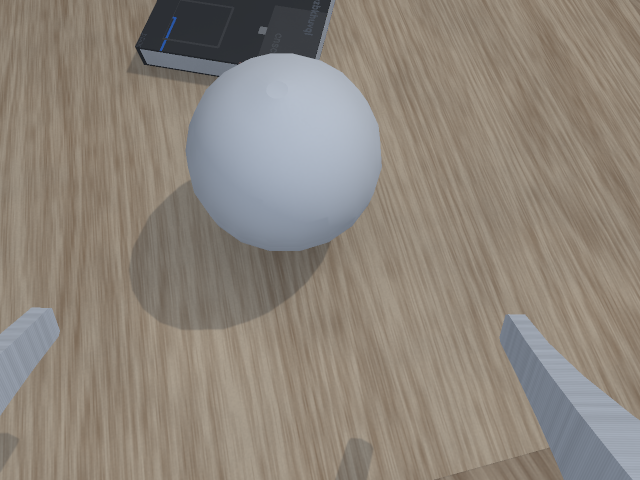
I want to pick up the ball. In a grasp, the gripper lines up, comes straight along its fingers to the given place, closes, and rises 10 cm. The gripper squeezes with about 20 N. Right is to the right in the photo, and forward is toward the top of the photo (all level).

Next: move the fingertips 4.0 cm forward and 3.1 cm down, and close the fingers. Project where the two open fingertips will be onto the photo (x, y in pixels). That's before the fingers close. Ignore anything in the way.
[133, 223] and [447, 227]

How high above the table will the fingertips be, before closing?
2.1 cm

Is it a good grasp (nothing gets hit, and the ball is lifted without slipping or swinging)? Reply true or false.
false
